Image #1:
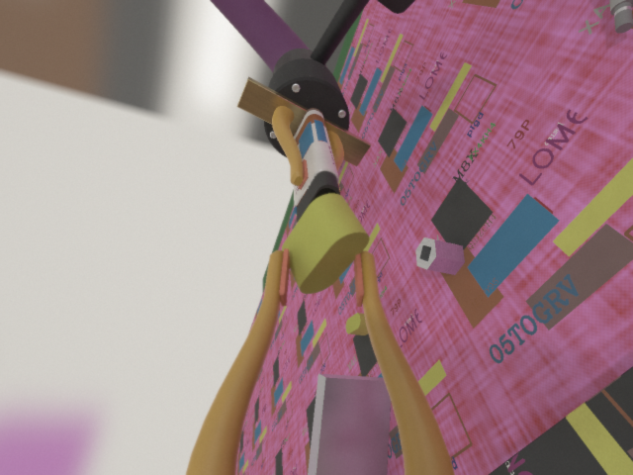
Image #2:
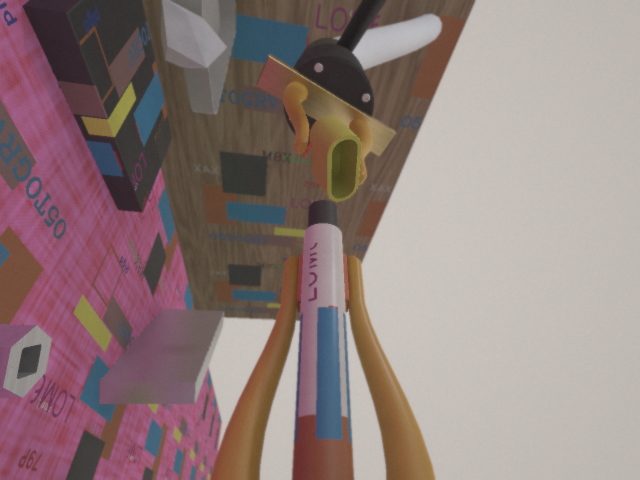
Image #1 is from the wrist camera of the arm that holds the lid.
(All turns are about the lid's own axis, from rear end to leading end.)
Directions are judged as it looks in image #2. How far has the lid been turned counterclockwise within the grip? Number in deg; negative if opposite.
33.4
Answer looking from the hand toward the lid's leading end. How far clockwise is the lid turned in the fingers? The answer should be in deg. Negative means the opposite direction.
33.4
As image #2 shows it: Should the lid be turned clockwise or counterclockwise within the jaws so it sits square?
clockwise
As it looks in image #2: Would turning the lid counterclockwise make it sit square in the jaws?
no
